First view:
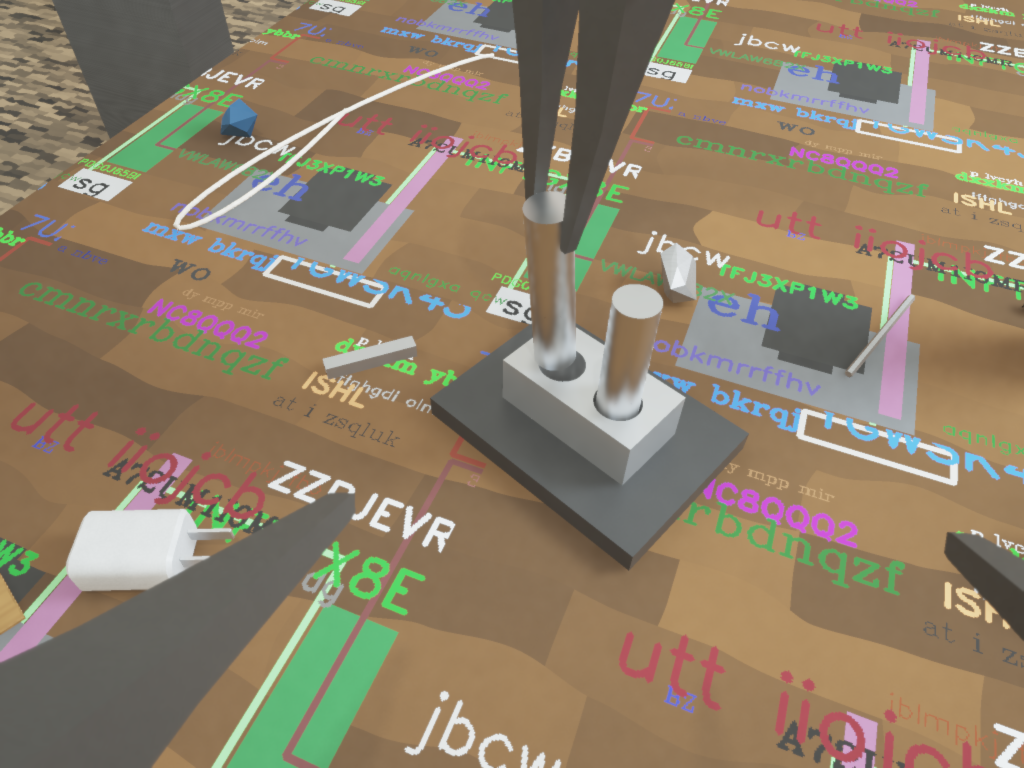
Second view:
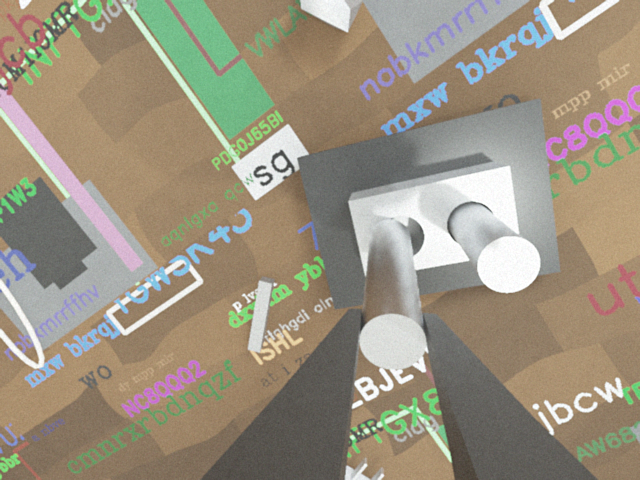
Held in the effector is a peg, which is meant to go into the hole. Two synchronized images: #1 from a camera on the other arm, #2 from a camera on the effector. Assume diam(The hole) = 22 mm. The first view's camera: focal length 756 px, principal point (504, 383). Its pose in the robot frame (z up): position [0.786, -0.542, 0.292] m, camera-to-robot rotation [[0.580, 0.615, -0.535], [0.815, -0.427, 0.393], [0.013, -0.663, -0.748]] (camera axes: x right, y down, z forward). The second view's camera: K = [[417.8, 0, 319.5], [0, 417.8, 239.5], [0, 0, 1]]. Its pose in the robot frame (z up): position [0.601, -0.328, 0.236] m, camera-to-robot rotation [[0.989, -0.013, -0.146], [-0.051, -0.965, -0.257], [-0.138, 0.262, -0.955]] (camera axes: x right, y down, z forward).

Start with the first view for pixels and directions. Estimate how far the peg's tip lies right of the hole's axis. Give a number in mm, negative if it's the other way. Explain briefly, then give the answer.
Leading end at (555, 354), hole at (562, 363)
Gap along the axis ≈ 1.2 mm
Pushed straight in, it lands at (554, 356)
Its miss has a component of 8.0 px left
Scale that way ≈ 2.18 px/mm
Offset = 8.0 / 2.18 = 3.7 mm
Final answer: -3.7
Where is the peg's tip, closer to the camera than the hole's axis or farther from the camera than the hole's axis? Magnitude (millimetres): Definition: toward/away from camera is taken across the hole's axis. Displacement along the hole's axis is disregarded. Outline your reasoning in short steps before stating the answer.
The first view: leading end at (555, 354), hole at (562, 363)
The second view: leading end at (389, 238), hole at (401, 237)
Let g be the gap along the axis, d the offset away from the first view's camera, and s the offset to the right in the first view
s ≈ -3.7 mm
In the first view it looks 4.0 mm out along the axis: 0.69 g + 0.73 d + 0.01 s = 4.0
In the second view it looks -0.9 mm out along the axis: 0.26 g - 0.76 d - 0.59 s = -0.9
Solving: g = 1.1 mm, d = 4.4 mm
Final answer: Farther, 4.4 mm
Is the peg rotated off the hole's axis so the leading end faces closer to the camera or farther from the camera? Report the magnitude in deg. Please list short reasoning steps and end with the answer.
Leading end at (555, 354)
50 mm back along its center line: (551, 275)
If it were straight, that would be at (562, 270)
The difference has a component of 5.0 px closer to the camera
At about 1.58 px/mm, that's 5.0 / 1.58 = 3.2 mm
Its back end leans asin(3.2 / 50) = 4° that way, so its leading end points farther from the camera
Final answer: Farther, 4 degrees
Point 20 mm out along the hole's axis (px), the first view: (565, 332)
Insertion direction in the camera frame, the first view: [-0.01, 0.66, 0.75]
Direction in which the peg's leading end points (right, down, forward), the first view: [0.08, 0.62, 0.78]
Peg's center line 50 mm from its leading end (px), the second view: (391, 287)
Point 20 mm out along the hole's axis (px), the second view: (403, 249)
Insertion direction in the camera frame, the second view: [0.14, -0.26, 0.96]
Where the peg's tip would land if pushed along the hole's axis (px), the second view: (389, 237)
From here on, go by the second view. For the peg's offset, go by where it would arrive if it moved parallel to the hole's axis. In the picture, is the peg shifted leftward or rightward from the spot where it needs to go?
It's shifted leftward.
